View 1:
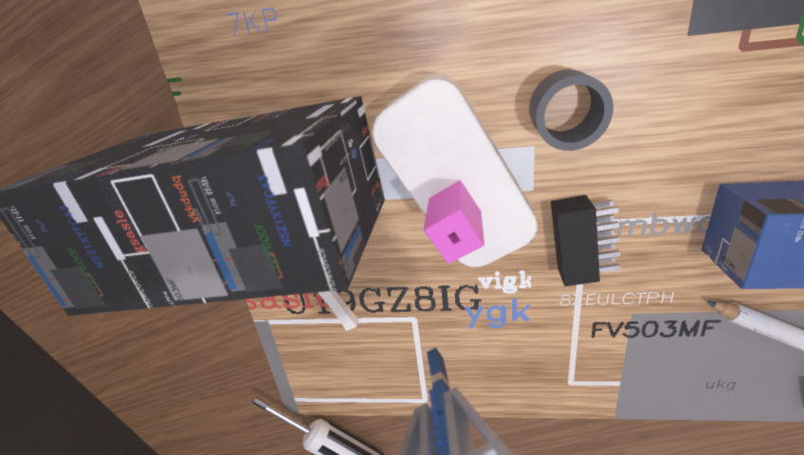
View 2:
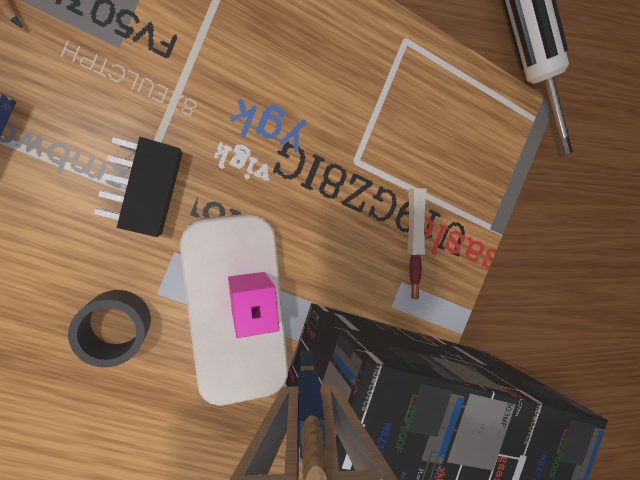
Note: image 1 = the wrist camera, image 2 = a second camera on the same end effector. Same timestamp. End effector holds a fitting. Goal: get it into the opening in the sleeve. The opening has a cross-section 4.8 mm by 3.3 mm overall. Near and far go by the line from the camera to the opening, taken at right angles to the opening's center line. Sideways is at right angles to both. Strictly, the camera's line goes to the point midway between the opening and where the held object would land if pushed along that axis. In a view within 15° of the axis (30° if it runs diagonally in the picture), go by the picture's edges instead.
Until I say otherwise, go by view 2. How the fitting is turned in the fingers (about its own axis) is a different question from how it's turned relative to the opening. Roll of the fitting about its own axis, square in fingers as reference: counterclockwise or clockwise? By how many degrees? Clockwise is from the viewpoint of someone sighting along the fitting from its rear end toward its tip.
0°
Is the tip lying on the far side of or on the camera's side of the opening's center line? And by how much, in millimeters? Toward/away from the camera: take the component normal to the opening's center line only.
camera's side, 0.3 mm
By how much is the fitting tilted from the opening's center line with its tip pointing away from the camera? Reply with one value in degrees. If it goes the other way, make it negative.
5
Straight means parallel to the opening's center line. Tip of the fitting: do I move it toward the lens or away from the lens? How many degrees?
Toward the lens, 5°
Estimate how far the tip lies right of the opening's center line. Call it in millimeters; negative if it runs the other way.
7.5
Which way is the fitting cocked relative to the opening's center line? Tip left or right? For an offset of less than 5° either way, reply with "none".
right
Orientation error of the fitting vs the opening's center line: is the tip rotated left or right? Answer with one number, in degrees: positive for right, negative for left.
10
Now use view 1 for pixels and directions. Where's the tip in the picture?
(434, 354)
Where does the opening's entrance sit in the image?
(453, 238)
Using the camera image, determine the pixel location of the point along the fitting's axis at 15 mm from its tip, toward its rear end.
(442, 393)
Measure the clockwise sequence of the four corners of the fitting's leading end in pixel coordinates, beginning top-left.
(426, 351), (435, 346), (443, 357), (434, 361)
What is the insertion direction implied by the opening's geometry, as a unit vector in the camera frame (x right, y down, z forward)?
[0.10, -0.47, 0.88]
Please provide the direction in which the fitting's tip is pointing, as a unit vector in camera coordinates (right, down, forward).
[-0.07, -0.39, 0.92]
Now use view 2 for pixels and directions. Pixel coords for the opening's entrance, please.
(256, 312)
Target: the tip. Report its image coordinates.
(306, 358)
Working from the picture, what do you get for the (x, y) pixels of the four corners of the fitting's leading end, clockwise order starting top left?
(300, 350), (311, 350), (312, 366), (300, 367)
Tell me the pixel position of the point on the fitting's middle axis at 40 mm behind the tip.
(313, 453)
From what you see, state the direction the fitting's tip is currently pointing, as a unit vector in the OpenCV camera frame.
[-0.06, -0.09, 0.99]
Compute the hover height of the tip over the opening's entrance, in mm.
58.2 mm
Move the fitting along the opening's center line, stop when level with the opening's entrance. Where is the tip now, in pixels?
(272, 302)
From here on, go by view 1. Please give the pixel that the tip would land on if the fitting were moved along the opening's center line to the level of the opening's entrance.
(443, 251)
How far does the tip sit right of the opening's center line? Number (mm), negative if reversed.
-4.1
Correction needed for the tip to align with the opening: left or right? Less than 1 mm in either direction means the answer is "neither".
right
